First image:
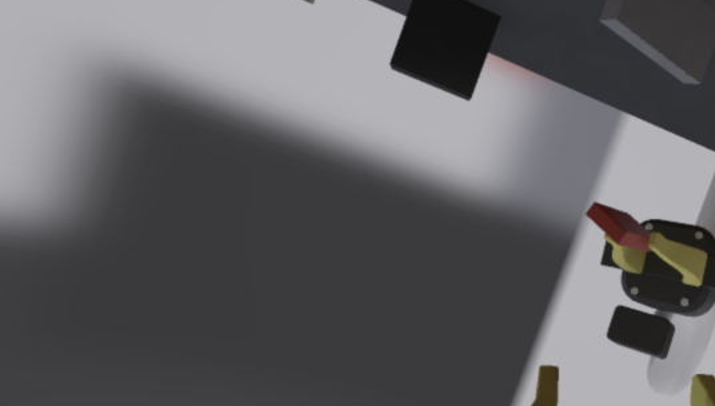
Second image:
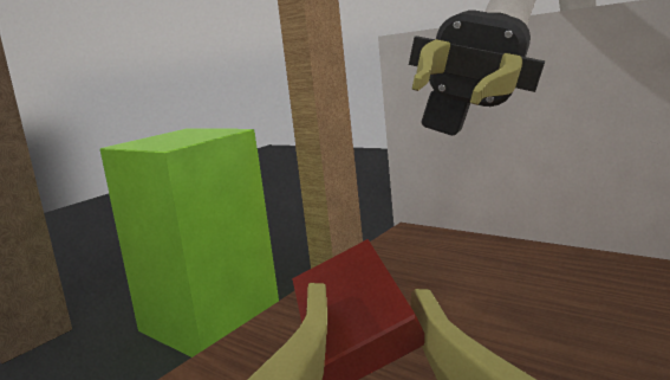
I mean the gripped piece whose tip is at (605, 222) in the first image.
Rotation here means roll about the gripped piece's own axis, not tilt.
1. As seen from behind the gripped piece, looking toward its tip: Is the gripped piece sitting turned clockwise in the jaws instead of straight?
No
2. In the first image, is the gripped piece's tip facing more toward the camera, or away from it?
Toward
